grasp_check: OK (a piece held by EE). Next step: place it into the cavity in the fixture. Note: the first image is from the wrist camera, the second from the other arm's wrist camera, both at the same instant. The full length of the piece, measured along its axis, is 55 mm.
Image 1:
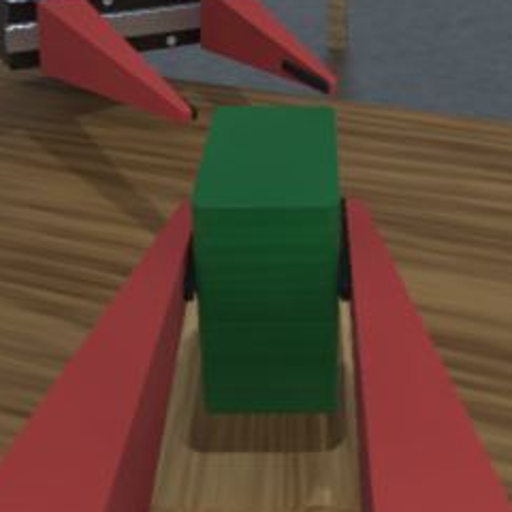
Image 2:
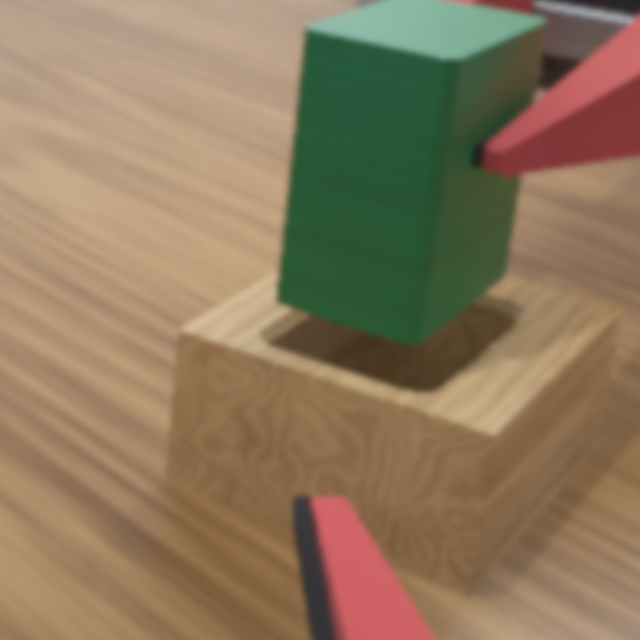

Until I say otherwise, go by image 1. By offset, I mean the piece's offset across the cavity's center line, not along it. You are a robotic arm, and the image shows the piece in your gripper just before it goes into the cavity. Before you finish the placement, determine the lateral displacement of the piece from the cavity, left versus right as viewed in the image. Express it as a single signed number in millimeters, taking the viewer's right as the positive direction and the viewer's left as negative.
+1.9 mm

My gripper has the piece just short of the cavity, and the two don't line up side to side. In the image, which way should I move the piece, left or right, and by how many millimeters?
Left, 1.9 mm
